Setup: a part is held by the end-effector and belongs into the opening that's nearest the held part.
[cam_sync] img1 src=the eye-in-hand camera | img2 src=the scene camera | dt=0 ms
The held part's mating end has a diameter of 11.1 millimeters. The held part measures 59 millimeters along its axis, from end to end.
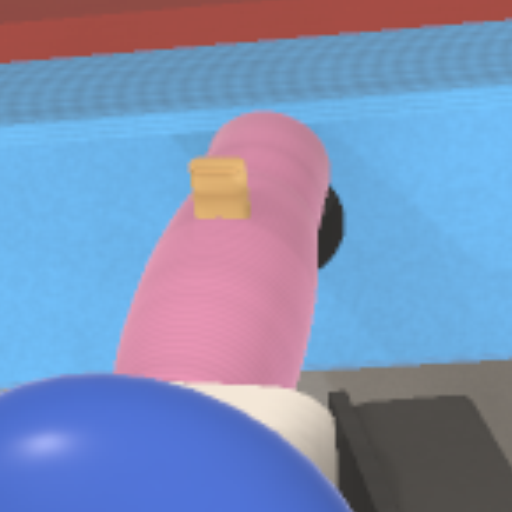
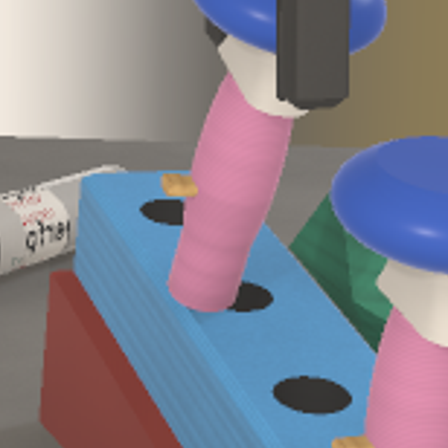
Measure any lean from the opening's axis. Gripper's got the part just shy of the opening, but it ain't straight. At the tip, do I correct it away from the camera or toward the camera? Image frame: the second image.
Toward
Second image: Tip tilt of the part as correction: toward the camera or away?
As correction, the tip should be tilted 8° toward the camera.
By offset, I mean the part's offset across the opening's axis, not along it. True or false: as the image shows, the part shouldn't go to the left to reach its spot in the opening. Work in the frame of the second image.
True
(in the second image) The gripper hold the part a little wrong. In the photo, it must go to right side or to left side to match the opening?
Right side
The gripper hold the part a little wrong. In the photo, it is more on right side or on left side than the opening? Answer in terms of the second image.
Left side
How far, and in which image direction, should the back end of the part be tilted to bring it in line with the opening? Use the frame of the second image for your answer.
9° to the left
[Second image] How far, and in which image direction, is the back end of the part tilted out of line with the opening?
9° to the right
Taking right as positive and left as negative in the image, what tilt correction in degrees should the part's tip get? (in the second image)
9°
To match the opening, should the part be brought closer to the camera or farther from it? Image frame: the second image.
Farther
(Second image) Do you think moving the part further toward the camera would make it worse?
Yes
